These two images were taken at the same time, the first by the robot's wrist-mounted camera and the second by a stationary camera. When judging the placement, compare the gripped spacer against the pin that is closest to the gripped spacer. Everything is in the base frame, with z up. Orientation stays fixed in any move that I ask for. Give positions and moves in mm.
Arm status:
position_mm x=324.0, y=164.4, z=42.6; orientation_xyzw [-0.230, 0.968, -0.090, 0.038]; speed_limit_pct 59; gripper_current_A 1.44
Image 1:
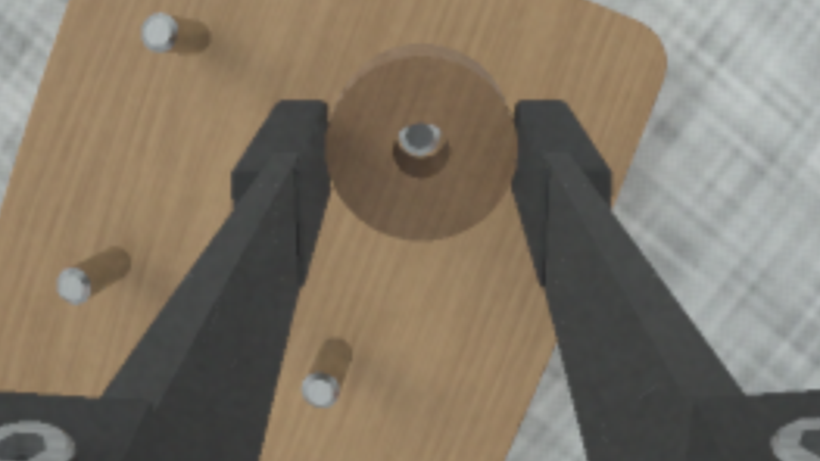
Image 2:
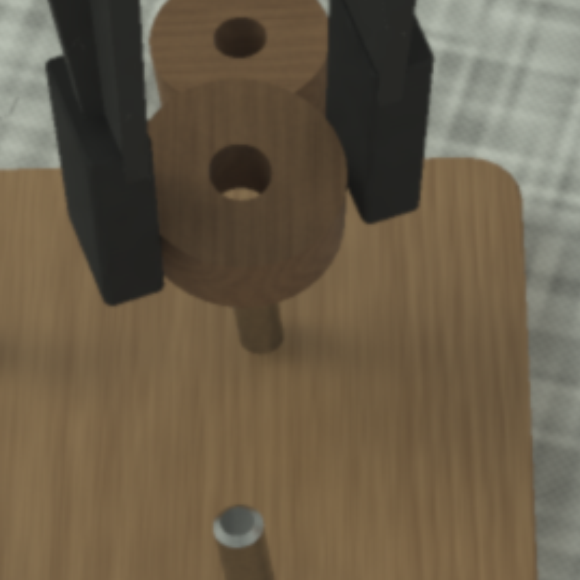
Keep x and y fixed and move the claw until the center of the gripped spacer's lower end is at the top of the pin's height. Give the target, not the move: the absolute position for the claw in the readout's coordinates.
x=324.0, y=164.4, z=39.8
